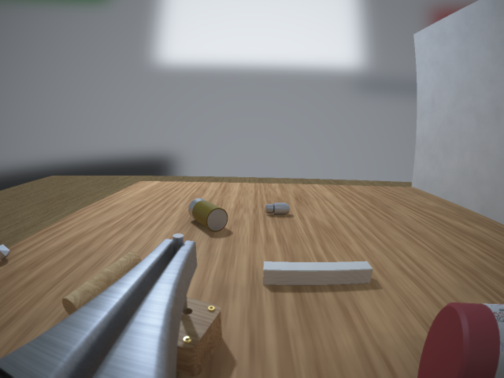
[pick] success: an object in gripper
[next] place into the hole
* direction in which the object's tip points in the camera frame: [-0.06, 0.98, 0.21]
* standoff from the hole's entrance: 1.5 mm

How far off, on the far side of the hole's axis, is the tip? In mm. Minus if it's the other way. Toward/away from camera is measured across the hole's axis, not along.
-1.3
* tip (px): (183, 310)

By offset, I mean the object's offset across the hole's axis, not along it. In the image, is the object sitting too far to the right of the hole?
No

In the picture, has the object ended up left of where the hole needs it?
Yes
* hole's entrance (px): (187, 311)

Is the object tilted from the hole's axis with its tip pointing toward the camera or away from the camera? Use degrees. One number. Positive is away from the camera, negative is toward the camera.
1

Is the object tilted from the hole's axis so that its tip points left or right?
left

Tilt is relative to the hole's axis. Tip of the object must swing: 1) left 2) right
2
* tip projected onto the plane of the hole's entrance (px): (183, 312)
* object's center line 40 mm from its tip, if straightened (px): (176, 252)
